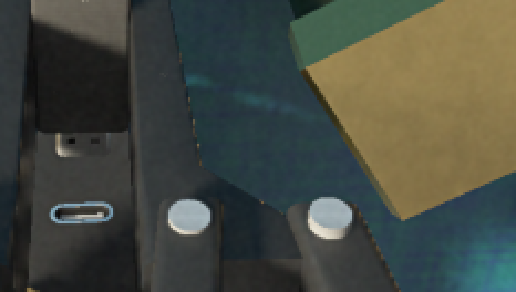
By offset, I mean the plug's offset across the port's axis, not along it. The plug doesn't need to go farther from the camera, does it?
No, it doesn't.
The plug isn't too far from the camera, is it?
Yes, it is.
